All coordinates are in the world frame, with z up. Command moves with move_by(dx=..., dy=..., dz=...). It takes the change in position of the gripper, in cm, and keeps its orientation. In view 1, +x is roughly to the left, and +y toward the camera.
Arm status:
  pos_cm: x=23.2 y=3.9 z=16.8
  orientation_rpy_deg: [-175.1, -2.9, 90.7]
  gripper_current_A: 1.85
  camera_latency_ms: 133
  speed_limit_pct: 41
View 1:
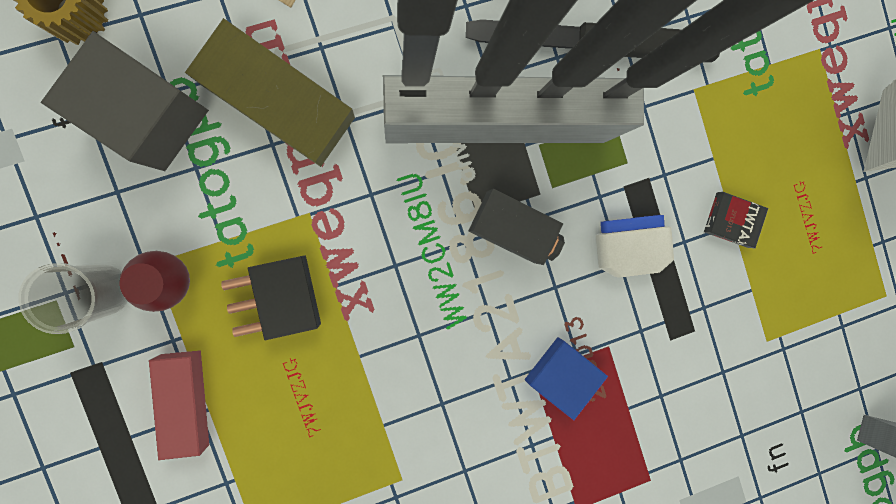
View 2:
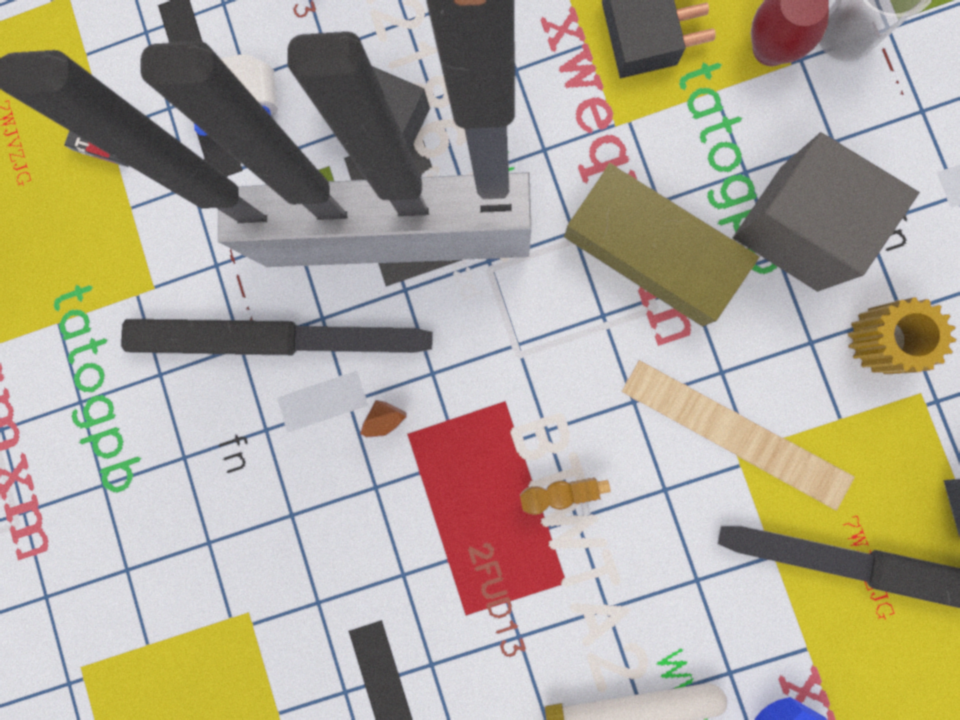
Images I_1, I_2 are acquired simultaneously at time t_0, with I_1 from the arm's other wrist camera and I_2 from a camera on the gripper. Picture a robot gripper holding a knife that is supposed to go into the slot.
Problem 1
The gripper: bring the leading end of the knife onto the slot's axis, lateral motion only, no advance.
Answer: move_by(dx=0.0, dy=0.0, dz=0.0)
